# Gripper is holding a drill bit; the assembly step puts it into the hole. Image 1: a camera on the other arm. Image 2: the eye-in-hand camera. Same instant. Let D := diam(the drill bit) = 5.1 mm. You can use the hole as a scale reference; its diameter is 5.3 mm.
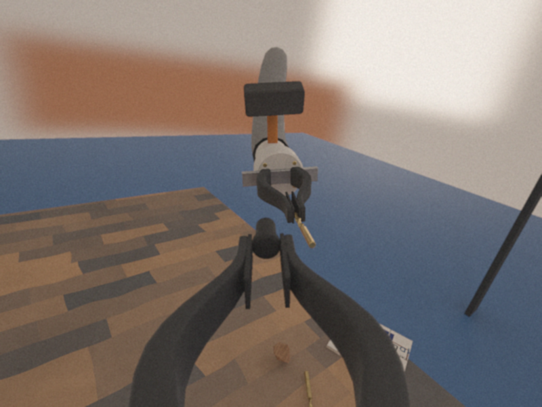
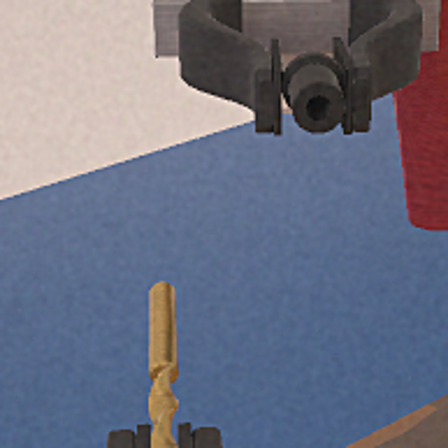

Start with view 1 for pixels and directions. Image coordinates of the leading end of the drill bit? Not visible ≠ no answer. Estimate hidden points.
[312, 245]
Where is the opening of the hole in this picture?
[265, 226]
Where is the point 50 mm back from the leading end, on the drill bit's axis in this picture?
[298, 219]
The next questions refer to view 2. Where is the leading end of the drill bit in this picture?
[162, 292]
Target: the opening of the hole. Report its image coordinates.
[318, 108]
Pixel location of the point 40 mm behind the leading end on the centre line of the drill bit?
[164, 411]
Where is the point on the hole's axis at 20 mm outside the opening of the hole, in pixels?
[325, 135]
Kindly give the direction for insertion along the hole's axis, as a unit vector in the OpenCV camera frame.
[0.05, -0.44, 0.90]
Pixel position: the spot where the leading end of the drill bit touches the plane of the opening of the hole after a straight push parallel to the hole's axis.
[172, 240]
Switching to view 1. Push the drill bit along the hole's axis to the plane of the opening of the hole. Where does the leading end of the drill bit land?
[319, 268]
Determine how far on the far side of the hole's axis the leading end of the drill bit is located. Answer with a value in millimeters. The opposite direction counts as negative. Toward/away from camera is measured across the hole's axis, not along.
34
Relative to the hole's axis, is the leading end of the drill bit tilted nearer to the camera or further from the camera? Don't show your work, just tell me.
nearer
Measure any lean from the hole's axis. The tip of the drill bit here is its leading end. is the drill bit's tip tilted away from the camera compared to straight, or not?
no
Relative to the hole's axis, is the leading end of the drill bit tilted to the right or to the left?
right
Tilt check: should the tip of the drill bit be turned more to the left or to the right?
left
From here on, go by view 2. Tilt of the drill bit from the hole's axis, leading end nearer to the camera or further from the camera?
nearer
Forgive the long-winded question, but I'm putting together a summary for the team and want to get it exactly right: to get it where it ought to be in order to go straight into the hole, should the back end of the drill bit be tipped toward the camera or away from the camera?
Toward
